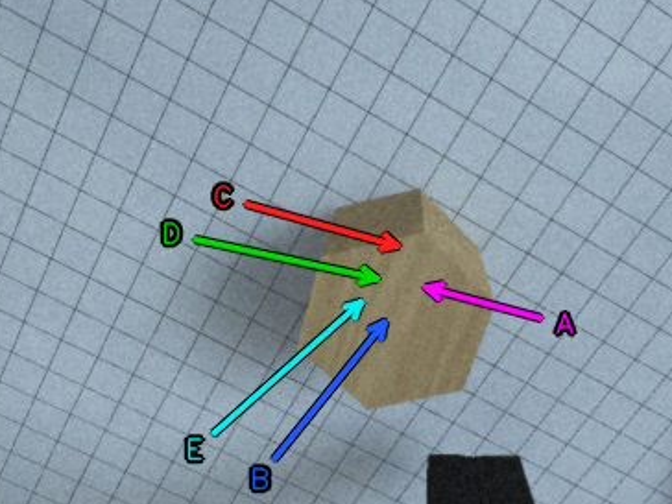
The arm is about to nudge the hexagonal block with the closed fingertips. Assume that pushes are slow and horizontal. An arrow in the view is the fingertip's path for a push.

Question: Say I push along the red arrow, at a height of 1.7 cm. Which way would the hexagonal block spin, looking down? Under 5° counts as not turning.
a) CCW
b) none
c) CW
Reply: c
